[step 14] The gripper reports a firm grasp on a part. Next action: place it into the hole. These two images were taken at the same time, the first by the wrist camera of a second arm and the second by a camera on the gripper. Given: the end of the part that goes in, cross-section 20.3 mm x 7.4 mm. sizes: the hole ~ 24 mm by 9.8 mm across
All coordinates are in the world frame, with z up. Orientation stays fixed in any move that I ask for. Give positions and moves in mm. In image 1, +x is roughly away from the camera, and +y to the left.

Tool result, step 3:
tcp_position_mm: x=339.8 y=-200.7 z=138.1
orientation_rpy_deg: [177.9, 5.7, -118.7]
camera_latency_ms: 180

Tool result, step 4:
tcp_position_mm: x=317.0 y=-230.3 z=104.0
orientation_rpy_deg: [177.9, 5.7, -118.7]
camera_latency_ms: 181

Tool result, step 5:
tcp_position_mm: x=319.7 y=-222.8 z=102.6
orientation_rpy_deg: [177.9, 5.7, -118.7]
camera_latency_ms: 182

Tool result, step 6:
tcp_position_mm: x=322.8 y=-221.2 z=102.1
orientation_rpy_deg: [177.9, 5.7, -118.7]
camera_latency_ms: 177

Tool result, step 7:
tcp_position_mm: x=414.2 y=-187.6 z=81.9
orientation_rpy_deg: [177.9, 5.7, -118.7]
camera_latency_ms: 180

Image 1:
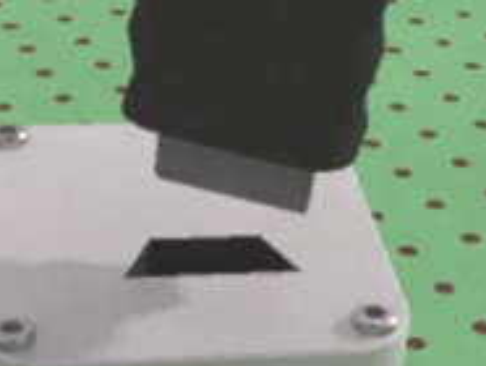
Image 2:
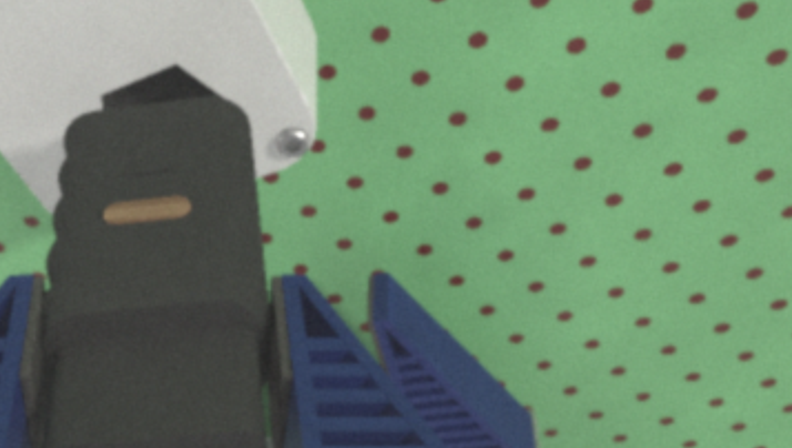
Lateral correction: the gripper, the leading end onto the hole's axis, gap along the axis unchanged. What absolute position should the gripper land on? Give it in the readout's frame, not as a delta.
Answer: x=413.9 y=-184.2 z=81.9

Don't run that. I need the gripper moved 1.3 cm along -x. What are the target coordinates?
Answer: x=401.2 y=-187.6 z=81.9

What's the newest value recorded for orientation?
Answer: [177.9, 5.7, -118.7]
